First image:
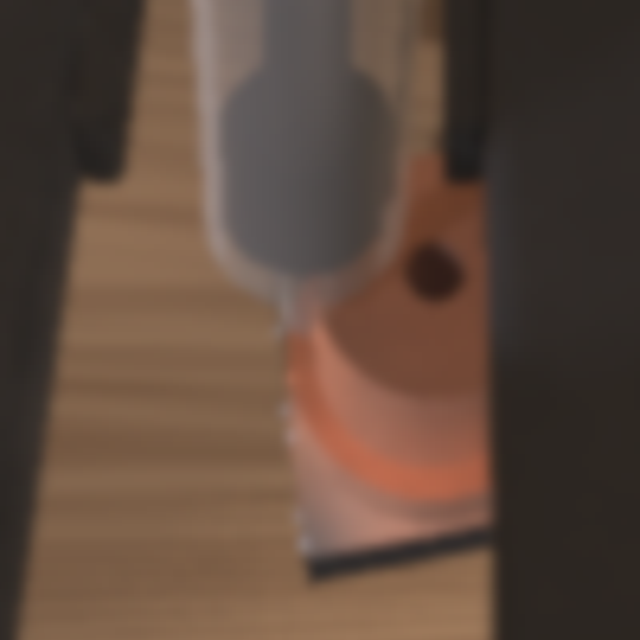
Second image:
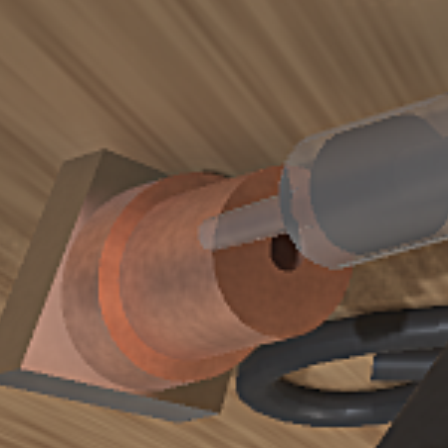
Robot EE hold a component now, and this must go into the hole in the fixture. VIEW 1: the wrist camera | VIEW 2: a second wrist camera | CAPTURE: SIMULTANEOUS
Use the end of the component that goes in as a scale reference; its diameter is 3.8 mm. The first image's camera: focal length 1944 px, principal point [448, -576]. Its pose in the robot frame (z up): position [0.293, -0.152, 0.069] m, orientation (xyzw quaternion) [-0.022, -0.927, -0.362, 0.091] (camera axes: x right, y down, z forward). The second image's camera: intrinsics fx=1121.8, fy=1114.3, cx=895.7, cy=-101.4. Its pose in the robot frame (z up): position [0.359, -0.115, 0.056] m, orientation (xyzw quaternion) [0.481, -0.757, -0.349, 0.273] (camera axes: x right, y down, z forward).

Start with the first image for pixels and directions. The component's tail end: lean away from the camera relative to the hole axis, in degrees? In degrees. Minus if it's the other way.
2
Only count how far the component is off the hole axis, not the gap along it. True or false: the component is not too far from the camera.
True
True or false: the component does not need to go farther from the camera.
False
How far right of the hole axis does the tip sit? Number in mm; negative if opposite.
-8.8
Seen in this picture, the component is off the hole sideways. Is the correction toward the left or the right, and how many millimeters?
Toward the right, 8.8 mm
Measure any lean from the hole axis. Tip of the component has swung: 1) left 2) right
1
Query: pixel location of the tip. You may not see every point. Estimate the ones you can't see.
[305, 312]
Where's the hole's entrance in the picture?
[435, 271]
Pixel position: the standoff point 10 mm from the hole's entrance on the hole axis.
[438, 203]
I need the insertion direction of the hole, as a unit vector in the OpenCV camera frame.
[-0.03, 0.74, 0.68]
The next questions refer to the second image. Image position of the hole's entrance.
[288, 249]
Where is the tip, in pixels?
[212, 234]
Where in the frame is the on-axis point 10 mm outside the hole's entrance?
[367, 227]
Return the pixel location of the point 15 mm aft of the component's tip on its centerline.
[343, 195]
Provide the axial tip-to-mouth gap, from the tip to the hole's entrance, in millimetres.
0.8
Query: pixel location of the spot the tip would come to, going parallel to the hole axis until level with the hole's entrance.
[205, 235]
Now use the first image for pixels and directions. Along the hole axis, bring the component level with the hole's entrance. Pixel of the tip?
[305, 317]
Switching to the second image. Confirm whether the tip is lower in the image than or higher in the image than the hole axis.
higher
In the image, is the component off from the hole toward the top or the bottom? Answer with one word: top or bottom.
top
